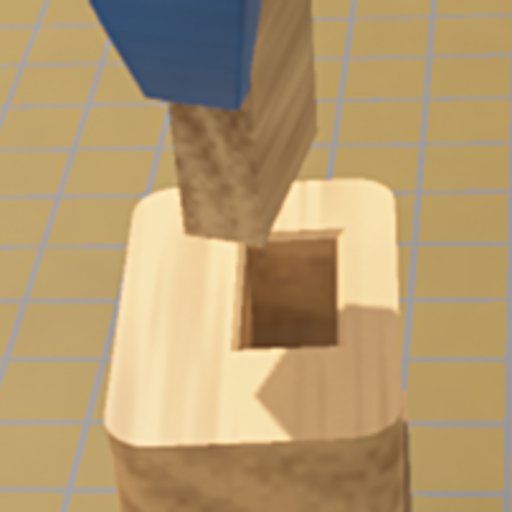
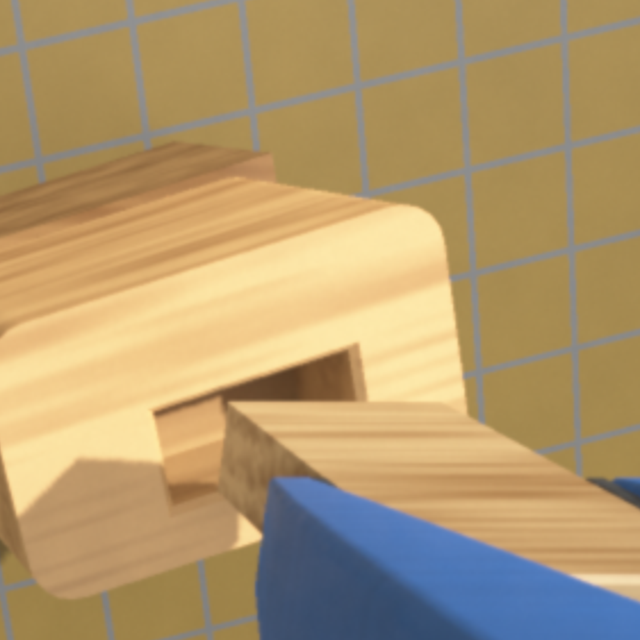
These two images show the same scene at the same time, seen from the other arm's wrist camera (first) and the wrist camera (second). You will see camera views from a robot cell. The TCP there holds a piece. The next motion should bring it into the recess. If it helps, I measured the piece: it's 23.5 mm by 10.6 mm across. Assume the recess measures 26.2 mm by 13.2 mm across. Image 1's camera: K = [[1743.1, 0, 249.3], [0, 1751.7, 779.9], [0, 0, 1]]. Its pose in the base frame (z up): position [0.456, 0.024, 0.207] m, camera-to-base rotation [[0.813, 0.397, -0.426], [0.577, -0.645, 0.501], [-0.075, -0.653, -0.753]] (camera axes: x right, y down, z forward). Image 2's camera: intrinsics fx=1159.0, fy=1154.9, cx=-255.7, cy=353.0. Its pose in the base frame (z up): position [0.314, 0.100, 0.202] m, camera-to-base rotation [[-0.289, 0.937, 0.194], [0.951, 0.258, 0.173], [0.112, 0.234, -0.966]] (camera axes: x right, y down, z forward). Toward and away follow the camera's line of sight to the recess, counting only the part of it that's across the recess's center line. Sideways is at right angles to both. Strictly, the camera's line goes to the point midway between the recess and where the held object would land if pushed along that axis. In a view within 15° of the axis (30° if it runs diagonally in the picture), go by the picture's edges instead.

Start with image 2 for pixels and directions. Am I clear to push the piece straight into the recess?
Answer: No. Tilt the piece's back end 5° up in the image and 5° away from the camera, pivoting on its tip. Roll it 16° counterclockwise, as seen from its back end. Move the piece 2 mm down in the image and 4 mm away from the camera. Then slide it straight in.
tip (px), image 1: (252, 185)
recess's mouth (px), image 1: (289, 287)
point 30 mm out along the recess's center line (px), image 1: (275, 76)
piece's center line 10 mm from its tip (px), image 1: (246, 117)
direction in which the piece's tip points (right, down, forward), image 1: [0.07, 0.56, 0.83]
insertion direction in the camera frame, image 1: [0.08, 0.65, 0.75]
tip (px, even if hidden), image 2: (326, 445)
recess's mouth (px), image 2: (263, 430)
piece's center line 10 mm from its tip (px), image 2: (372, 479)
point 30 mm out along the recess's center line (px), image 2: (425, 518)
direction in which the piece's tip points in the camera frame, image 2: [0.00, -0.27, 0.96]
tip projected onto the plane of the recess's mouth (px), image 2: (249, 405)
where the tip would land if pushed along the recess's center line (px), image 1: (261, 293)
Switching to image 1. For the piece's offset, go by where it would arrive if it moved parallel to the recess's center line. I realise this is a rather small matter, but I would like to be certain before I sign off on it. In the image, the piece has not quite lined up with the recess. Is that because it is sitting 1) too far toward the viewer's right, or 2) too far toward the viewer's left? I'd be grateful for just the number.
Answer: 2
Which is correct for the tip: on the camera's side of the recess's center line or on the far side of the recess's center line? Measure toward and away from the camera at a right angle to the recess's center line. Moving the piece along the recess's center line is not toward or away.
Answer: camera's side
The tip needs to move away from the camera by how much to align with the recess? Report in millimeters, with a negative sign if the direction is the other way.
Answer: 1
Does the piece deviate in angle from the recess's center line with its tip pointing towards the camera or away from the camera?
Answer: away
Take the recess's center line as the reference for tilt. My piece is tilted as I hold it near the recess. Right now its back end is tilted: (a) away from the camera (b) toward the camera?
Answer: b
